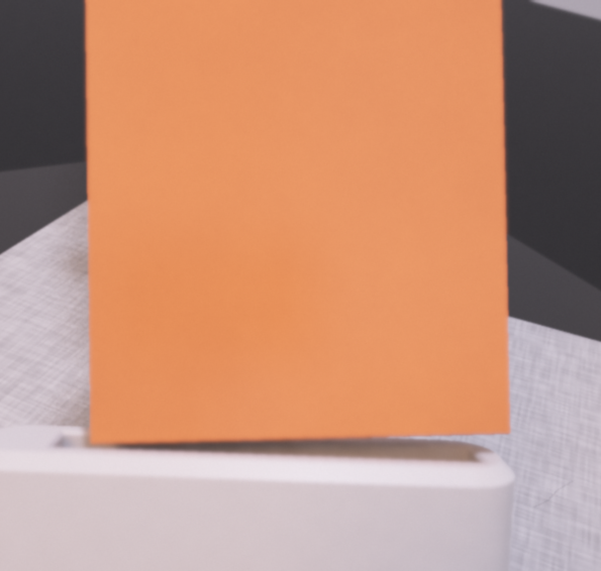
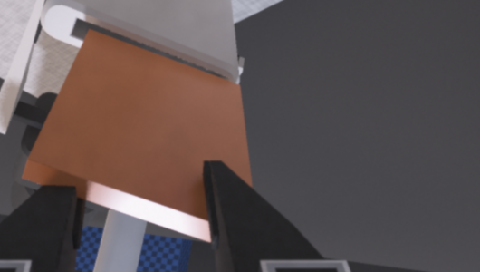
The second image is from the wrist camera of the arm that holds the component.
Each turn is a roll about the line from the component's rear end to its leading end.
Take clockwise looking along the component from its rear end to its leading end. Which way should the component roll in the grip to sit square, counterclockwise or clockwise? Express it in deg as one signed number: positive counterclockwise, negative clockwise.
+20
